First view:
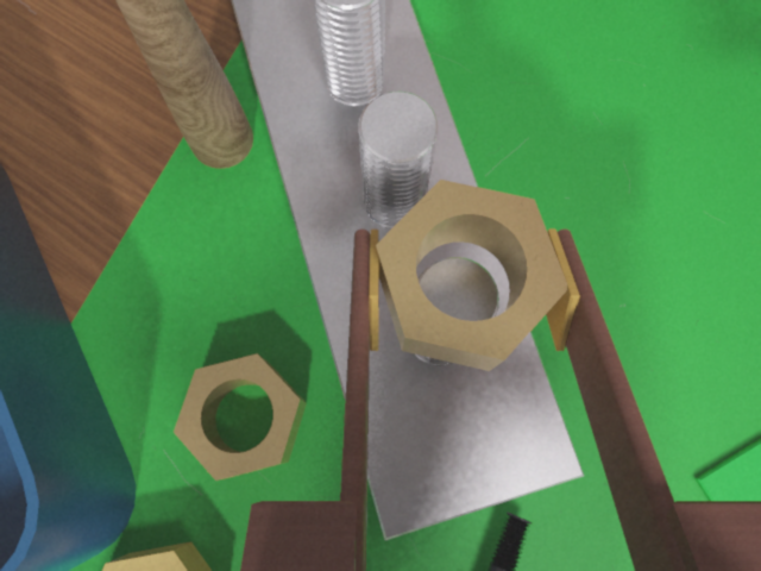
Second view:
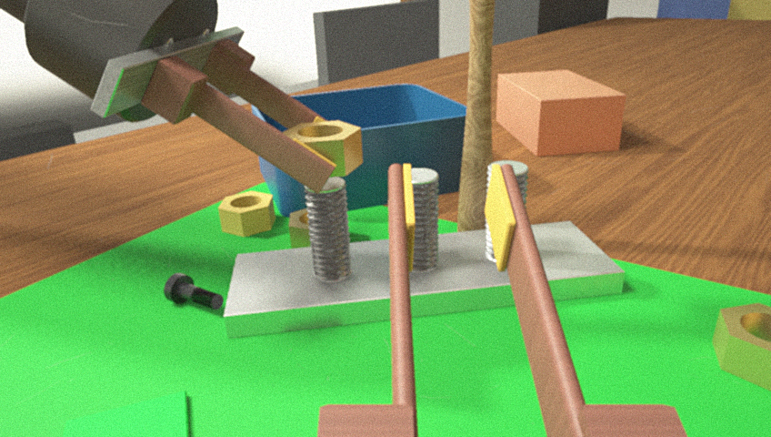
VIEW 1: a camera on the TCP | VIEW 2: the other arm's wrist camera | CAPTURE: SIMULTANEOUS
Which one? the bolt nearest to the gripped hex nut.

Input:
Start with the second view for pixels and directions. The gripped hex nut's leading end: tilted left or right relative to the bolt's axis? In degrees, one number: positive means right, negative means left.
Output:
0
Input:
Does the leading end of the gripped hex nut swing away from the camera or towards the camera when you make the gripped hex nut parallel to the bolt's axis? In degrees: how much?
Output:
0 degrees
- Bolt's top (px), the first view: [457, 296]
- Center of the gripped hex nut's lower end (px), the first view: [460, 288]
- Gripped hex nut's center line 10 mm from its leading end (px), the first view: [466, 276]
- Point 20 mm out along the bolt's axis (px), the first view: [469, 273]
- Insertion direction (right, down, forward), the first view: [0.00, 0.25, 0.97]
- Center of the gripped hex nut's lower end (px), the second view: [323, 166]
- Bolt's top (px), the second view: [324, 182]
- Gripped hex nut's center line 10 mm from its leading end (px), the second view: [321, 145]
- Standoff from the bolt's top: 8 mm
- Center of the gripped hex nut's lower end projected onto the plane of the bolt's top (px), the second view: [324, 182]
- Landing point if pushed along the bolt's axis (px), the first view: [456, 297]
